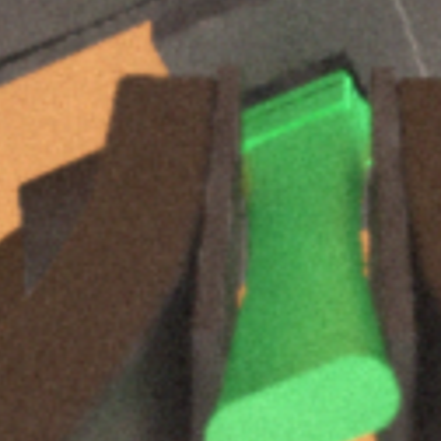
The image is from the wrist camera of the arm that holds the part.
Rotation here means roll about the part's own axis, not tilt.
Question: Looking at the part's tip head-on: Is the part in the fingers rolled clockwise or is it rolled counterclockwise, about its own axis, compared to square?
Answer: clockwise

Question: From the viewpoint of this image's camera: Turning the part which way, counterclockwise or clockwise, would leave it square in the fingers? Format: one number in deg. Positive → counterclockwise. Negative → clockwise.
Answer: -24

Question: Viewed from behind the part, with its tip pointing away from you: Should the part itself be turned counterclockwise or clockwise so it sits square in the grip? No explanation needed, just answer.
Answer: clockwise

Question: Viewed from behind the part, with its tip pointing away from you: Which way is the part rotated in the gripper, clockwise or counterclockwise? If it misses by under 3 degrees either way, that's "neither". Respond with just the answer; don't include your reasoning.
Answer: counterclockwise
